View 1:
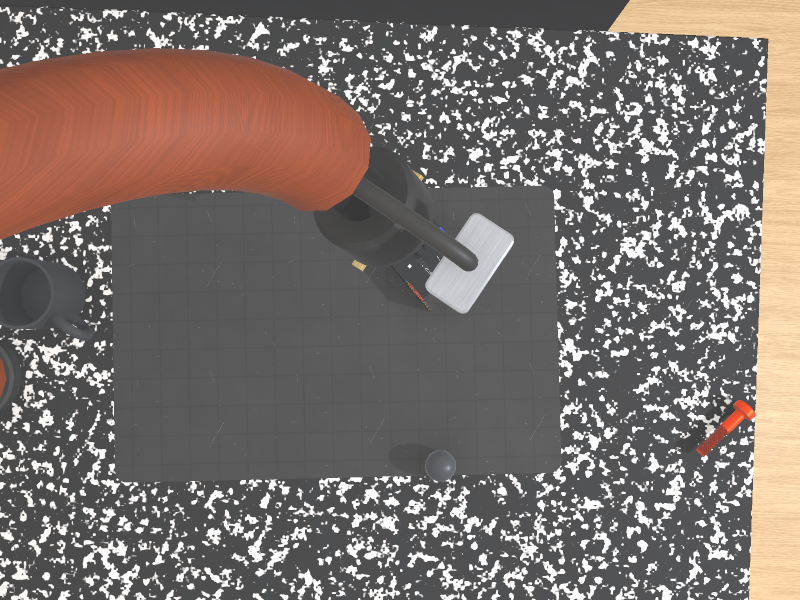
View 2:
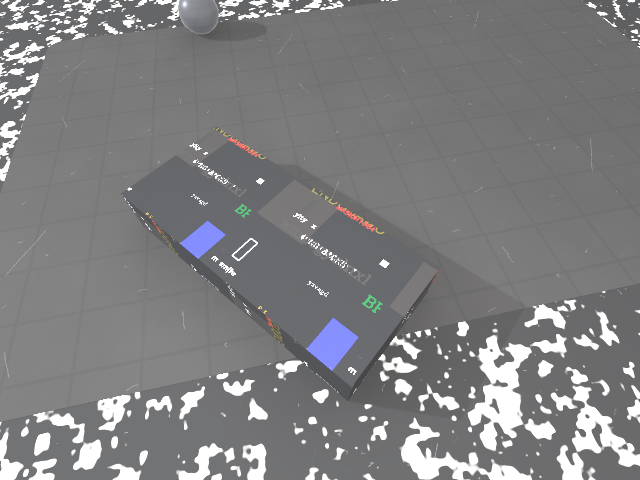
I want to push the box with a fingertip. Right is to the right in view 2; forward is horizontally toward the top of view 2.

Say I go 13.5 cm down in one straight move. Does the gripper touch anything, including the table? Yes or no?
Yes
